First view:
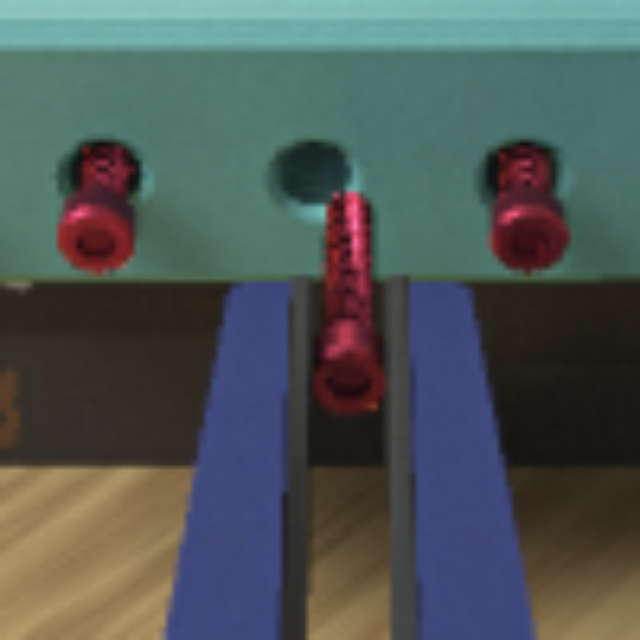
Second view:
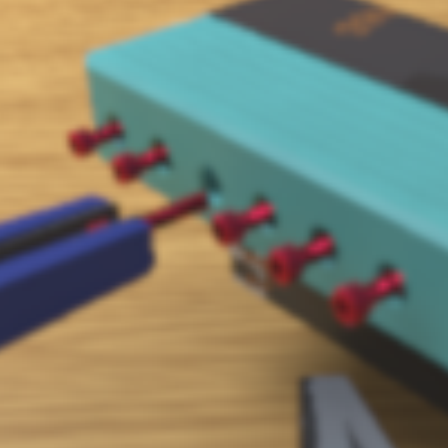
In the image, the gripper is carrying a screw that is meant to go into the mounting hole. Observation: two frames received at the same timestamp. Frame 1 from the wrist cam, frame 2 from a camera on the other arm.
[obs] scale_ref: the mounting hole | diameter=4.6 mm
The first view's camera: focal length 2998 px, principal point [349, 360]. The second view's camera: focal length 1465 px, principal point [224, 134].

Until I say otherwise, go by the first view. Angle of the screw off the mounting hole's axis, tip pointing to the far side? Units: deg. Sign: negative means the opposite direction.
0
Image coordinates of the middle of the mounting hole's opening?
[314, 179]
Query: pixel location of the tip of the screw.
[349, 211]
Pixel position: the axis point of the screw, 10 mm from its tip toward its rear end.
[349, 302]
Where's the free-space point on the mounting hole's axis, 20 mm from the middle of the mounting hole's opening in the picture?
[310, 364]
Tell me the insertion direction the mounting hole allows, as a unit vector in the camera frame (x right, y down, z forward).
[0.00, -0.56, 0.83]
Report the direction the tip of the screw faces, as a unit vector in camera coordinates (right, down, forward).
[0.00, -0.56, 0.83]
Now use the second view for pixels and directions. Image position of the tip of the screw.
[205, 200]
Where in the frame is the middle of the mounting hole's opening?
[209, 183]
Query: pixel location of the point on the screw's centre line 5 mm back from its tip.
[175, 212]
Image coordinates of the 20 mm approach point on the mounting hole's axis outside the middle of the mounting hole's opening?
[85, 232]
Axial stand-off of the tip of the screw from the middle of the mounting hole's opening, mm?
2 mm
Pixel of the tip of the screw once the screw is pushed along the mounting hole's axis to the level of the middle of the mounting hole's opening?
[219, 194]
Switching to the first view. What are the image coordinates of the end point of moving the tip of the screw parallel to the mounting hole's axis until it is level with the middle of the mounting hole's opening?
[349, 192]
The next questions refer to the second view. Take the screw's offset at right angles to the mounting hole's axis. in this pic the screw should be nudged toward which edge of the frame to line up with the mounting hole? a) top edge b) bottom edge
a
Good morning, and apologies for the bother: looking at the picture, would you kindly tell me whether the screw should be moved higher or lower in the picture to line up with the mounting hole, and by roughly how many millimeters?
Higher, by 2 mm
